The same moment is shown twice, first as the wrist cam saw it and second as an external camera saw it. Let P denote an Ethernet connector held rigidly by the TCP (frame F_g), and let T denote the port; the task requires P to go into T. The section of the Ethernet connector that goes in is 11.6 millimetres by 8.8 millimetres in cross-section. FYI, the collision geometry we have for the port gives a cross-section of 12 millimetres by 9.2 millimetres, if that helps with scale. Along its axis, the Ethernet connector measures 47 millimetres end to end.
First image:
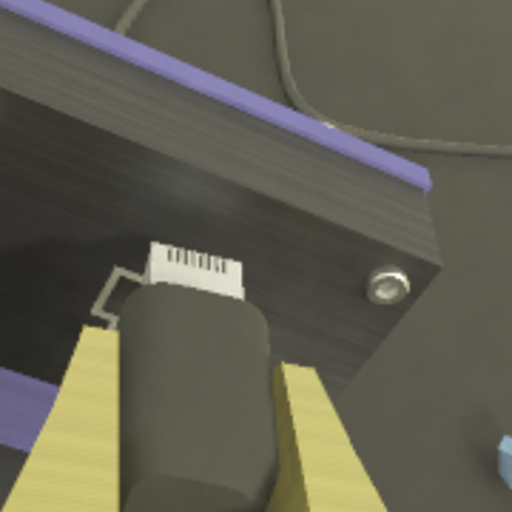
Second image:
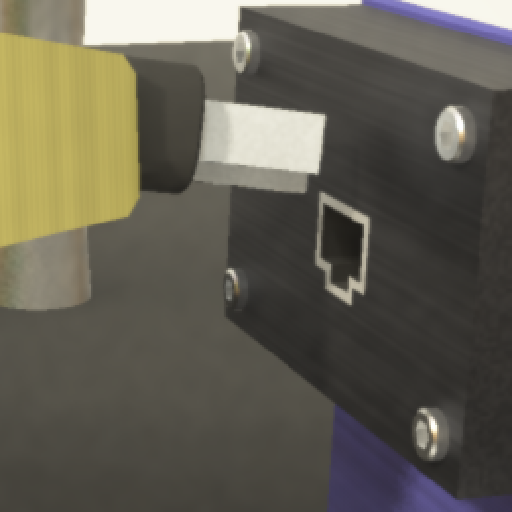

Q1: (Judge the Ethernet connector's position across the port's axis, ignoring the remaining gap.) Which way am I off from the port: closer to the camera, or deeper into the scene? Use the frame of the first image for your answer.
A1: Closer to the camera.

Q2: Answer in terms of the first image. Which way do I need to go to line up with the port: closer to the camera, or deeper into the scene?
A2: Deeper into the scene.

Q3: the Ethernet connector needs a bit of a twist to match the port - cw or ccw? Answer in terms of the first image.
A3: cw

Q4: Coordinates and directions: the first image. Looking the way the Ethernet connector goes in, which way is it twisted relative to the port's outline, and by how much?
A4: Counterclockwise, 11°

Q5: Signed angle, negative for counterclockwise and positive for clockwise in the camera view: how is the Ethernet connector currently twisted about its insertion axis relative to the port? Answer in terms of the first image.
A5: -11°

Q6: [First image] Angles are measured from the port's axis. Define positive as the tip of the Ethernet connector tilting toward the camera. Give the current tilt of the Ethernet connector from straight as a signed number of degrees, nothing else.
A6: -9

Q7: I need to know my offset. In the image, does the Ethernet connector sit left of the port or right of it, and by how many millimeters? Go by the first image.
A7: Right of it, 5.4 mm

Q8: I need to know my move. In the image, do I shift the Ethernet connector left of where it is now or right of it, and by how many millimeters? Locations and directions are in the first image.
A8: Left of it, 5.4 mm

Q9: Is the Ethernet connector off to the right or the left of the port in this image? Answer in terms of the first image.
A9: The right
